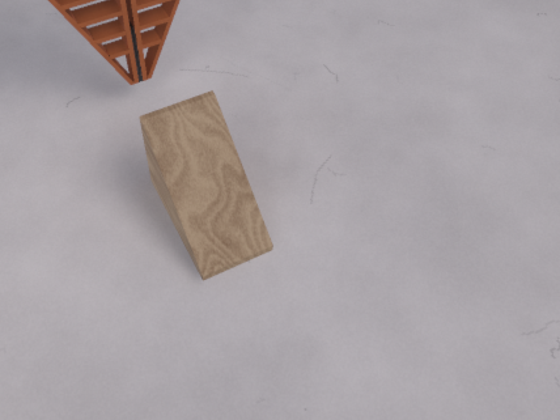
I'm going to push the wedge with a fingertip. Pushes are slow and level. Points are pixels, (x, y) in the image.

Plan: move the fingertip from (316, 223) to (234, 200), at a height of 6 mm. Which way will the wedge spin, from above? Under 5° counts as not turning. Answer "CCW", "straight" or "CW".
CW
